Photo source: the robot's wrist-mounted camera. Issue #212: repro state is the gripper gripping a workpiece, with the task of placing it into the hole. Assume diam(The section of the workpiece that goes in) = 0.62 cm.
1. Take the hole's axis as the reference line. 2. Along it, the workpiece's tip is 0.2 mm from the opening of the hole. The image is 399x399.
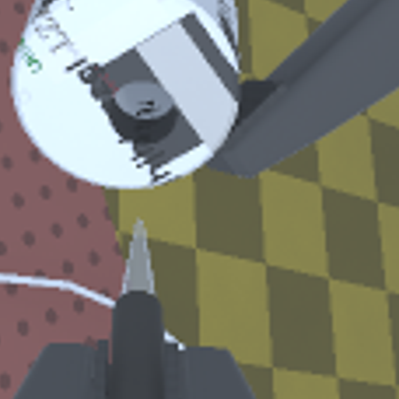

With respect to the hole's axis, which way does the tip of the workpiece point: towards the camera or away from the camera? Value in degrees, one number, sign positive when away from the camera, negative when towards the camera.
2.5
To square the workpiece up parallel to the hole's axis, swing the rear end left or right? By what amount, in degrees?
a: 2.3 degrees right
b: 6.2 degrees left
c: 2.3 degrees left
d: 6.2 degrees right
c
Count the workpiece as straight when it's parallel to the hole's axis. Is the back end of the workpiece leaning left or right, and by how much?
Right, 2.3°
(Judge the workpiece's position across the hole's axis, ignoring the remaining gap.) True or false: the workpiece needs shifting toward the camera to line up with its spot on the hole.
True
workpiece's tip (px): (139, 222)
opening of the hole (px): (142, 113)
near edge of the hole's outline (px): (146, 81)
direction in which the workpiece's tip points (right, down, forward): [0.05, -0.29, 0.96]
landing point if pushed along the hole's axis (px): (139, 221)
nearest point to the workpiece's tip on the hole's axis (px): (142, 113)
